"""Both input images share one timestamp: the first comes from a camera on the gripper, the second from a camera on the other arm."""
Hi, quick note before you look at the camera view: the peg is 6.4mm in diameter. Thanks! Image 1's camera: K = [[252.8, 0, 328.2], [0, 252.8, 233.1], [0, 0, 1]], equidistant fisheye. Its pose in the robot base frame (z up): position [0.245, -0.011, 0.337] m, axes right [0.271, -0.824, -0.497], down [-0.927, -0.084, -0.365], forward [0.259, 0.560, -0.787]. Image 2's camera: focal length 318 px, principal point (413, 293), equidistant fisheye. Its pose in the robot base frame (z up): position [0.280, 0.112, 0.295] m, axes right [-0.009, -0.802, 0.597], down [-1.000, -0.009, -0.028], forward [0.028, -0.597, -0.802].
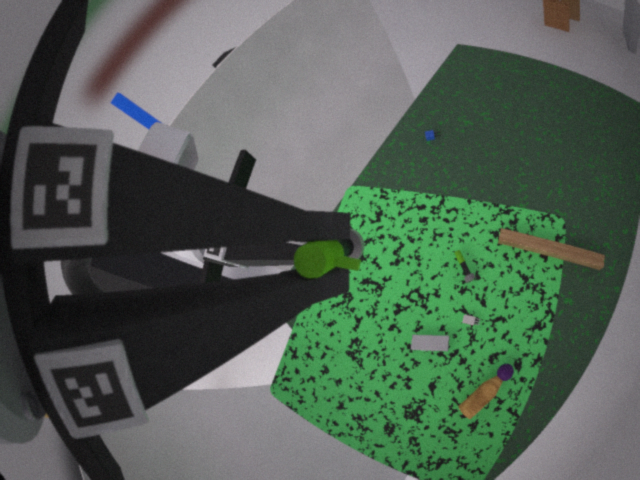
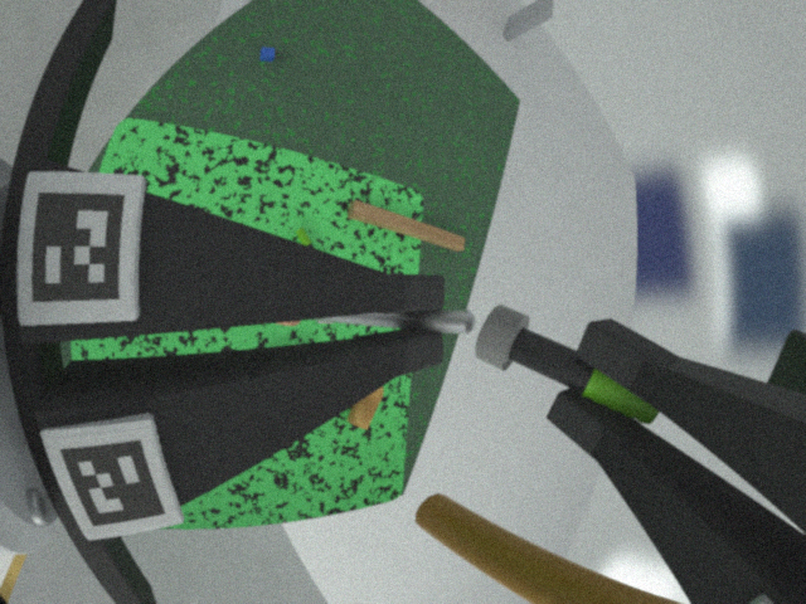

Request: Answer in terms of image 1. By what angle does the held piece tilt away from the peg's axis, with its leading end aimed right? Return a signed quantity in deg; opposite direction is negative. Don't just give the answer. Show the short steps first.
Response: Leading end at (347, 245)
30 mm back along its center line: (328, 253)
If it were straight, that would be at (350, 229)
The difference has a component of 22.0 px left
At about 2.93 px/mm, that's 22.0 / 2.93 = 7.5 mm
Its rear end leans asin(7.5 / 30) = 14° that way, so its leading end points right
Final answer: 14
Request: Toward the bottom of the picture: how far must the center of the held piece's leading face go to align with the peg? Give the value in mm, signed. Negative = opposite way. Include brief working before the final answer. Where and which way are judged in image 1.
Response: Leading end at (347, 245), peg at (343, 240)
Gap along the axis ≈ 4.0 mm
Pushed straight on, it lands at (347, 246)
Its miss has a component of 6.1 px toward the bottom of the picture
Scale that way ≈ 2.08 px/mm
Offset = 6.1 / 2.08 = 2.9 mm
Final answer: -2.9
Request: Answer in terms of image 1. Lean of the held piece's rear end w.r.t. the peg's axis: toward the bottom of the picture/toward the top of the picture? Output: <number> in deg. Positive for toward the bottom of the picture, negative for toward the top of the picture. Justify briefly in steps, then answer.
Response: Leading end at (347, 245)
30 mm back along its center line: (328, 253)
If it were straight, that would be at (350, 229)
The difference has a component of 22.6 px toward the bottom of the picture
At about 2.88 px/mm, that's 22.6 / 2.88 = 7.8 mm
Its rear end leans asin(7.8 / 30) = 15° that way, so its leading end points toward the top of the picture
Final answer: 15
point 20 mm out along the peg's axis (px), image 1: (344, 230)
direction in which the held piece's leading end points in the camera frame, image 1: [0.29, -0.05, 0.96]
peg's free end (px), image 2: (473, 322)
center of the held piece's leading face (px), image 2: (489, 331)
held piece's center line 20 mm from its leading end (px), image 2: (557, 362)
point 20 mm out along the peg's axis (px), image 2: (550, 326)
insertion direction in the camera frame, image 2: [-0.91, -0.03, 0.40]
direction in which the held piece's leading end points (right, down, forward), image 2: [-0.77, -0.35, 0.53]
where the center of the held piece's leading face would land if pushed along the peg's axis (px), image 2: (475, 330)
